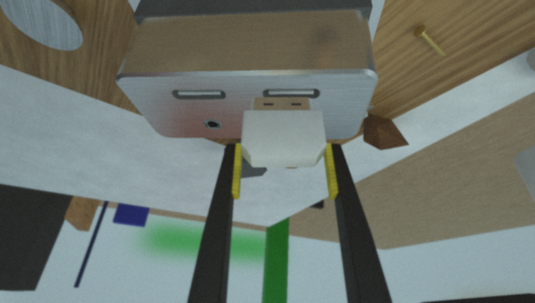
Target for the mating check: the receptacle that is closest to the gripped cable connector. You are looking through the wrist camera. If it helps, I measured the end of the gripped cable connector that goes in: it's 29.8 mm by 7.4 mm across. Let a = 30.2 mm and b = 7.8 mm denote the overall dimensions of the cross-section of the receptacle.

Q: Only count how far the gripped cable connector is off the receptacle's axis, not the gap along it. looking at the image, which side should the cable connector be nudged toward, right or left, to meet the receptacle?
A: right

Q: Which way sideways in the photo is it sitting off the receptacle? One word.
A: left

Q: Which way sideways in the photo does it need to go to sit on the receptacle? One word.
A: right

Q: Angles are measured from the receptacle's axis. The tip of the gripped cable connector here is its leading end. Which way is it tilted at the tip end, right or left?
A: left

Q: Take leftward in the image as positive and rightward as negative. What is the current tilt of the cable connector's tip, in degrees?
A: 4°

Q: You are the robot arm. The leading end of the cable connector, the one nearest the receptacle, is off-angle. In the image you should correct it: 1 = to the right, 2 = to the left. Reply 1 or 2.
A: 1

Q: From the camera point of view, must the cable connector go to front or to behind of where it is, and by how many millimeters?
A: To behind, 6.4 mm

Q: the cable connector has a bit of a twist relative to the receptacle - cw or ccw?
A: cw

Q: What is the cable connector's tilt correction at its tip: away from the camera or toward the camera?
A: The tip needs 5° toward the camera.
